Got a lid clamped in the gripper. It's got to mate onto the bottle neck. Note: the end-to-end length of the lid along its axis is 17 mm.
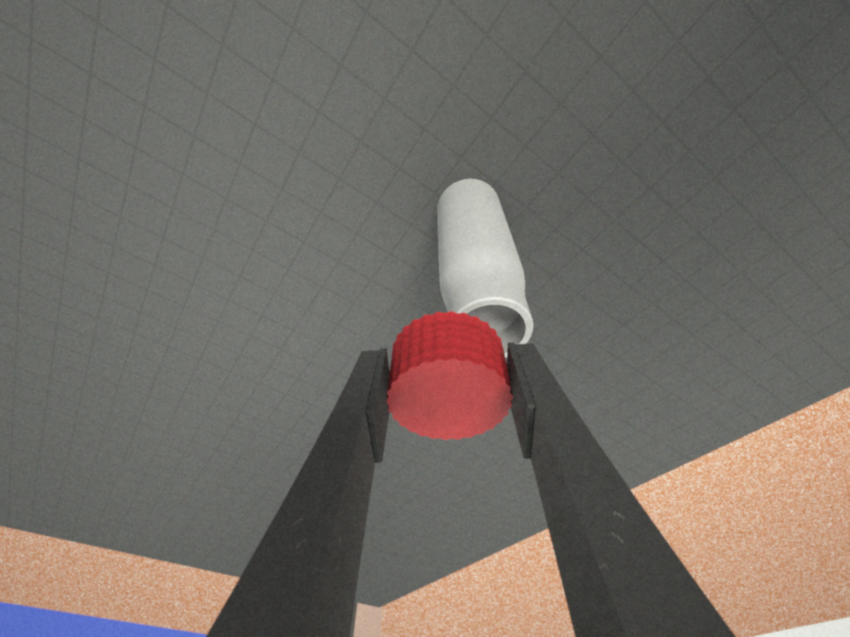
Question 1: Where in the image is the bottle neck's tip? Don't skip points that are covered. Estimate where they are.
(490, 332)

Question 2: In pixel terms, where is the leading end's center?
(447, 354)

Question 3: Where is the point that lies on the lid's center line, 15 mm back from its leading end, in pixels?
(448, 397)

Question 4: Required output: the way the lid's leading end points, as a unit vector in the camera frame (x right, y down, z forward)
[0.02, -0.63, 0.77]

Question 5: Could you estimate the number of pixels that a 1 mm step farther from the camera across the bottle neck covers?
2.5

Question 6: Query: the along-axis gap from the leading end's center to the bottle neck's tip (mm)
9.5 mm

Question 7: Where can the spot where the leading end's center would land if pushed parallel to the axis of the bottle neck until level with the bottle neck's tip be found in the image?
(446, 332)

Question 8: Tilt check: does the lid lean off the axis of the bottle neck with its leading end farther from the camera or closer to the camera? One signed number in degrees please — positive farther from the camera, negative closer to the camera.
0

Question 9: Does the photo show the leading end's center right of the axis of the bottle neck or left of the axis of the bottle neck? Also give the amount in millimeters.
Left, 12.9 mm

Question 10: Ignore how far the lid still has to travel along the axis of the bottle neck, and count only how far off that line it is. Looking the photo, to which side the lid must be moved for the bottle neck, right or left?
Right

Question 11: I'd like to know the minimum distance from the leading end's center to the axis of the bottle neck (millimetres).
13.1 mm
